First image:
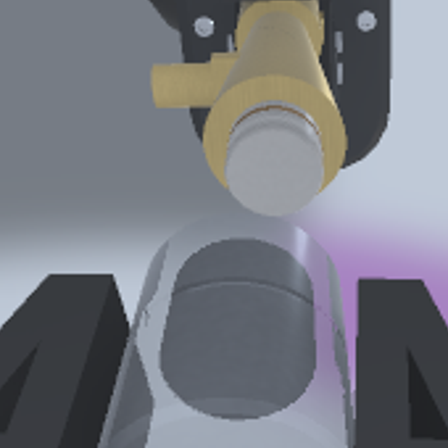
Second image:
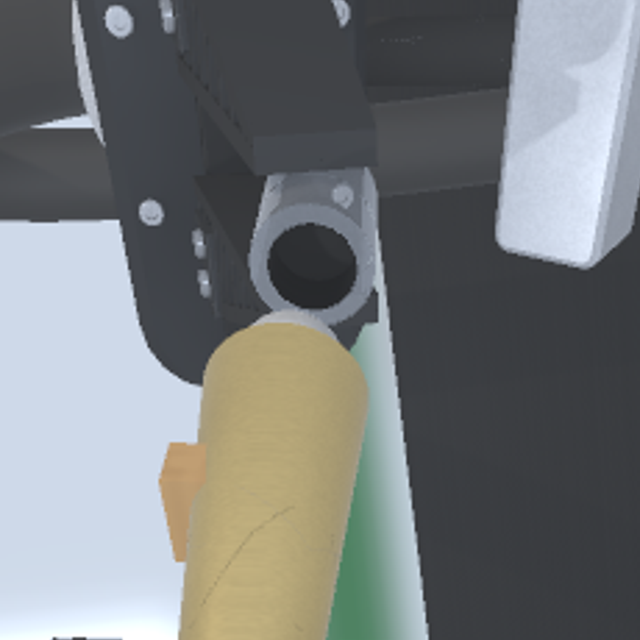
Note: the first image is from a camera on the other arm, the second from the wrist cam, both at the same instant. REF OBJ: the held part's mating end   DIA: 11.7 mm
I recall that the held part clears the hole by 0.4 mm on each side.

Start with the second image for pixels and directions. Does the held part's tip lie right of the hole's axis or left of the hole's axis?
Left
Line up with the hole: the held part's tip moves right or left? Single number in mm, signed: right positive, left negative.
1.0
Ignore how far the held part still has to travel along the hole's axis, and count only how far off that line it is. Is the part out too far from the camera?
No
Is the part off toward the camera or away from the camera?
toward the camera
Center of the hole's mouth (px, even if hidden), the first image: [243, 297]
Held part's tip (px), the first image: [274, 174]
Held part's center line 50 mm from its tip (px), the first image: [278, 46]
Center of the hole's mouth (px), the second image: [312, 268]
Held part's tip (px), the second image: [292, 354]
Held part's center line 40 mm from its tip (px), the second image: [257, 604]
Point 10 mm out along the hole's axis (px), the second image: [307, 303]
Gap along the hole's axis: 26.4 mm
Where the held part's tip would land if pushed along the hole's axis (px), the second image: [307, 252]
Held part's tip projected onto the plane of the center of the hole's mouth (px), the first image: [269, 302]
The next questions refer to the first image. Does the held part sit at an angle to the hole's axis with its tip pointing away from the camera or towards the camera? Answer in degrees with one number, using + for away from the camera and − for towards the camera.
0
